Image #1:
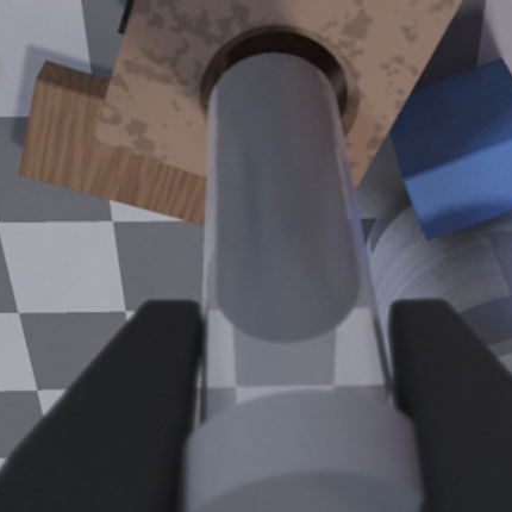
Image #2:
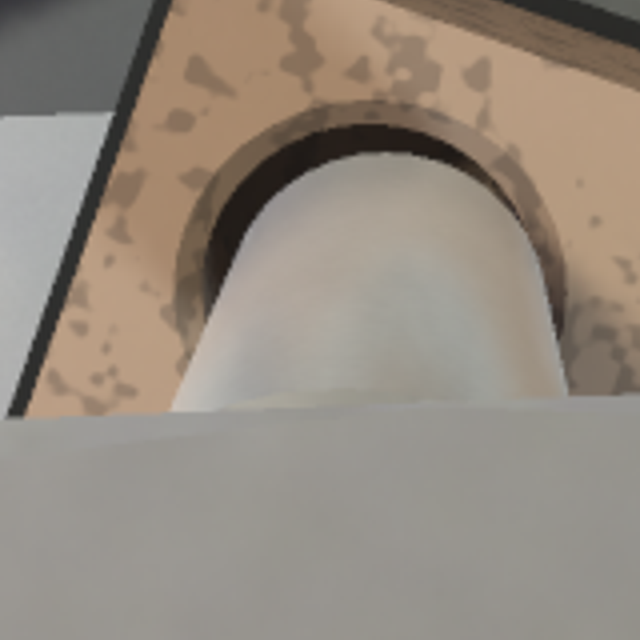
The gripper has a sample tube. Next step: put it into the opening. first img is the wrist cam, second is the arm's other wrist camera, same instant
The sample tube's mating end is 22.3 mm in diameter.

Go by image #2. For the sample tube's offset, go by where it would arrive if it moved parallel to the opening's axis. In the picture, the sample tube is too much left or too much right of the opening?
Too much right
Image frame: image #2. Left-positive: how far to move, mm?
1.1 mm
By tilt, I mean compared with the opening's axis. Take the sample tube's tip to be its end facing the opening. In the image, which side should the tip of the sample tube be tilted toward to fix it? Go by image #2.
Left
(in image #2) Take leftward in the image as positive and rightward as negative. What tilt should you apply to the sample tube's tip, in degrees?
3.4°
